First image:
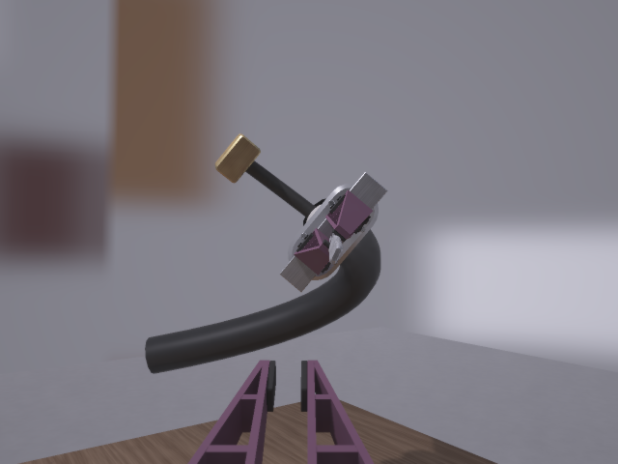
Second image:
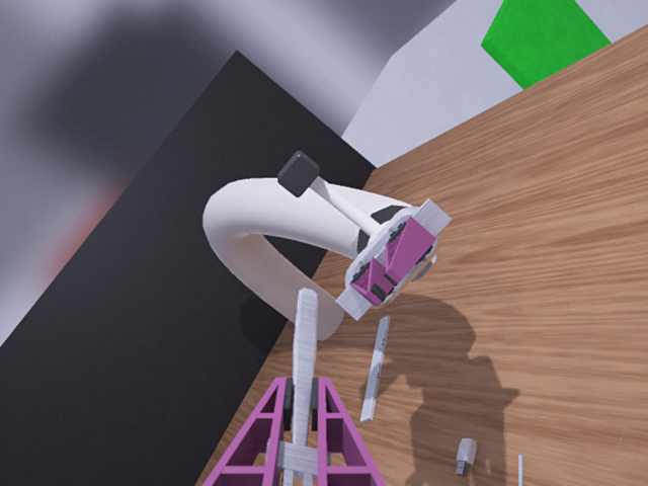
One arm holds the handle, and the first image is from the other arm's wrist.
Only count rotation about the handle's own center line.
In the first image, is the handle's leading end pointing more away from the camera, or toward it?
Toward

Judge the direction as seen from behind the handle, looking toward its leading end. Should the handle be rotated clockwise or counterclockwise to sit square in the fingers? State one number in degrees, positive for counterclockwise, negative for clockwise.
16

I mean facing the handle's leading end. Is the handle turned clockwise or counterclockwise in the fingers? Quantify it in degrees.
Counterclockwise, 16°

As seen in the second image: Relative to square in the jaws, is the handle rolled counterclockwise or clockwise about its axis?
Clockwise
